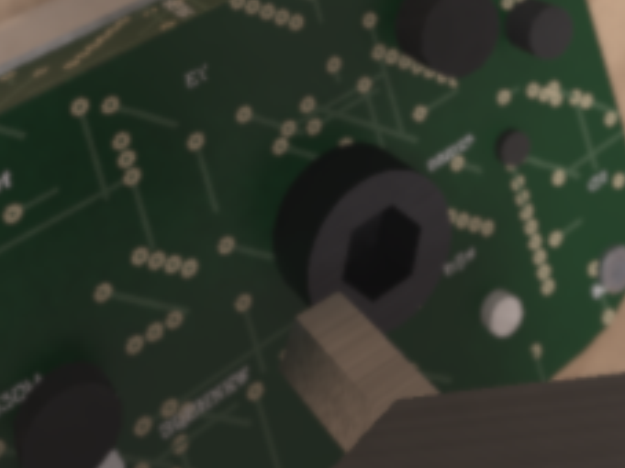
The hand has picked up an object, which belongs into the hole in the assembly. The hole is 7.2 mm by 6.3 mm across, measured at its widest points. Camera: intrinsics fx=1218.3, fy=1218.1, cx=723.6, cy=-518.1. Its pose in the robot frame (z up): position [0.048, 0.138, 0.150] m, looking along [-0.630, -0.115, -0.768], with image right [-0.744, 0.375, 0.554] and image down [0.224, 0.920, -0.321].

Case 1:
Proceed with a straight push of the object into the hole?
Not yet. Swing the object's tail end 6° left and 7° up in the image, pivoting on its tip. Turn it 6° counterclockwise, as seen from its tail end. Shift the object 8.3 mm right and 1.0 mm up in the image. Then push it straight in.
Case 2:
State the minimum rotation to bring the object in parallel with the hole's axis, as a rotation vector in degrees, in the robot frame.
[8, 3, -1]
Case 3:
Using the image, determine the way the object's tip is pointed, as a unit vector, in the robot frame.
[0.05, -0.32, -0.95]
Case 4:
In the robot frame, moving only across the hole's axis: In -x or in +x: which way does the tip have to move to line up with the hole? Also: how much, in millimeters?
8.1 mm -x
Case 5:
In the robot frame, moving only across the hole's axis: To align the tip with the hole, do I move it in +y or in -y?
+y
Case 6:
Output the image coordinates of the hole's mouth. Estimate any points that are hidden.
[382, 252]
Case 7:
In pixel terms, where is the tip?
[320, 338]
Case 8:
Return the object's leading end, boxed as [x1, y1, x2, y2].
[278, 291, 359, 386]
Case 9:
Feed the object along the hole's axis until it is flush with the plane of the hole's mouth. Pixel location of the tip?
[280, 294]
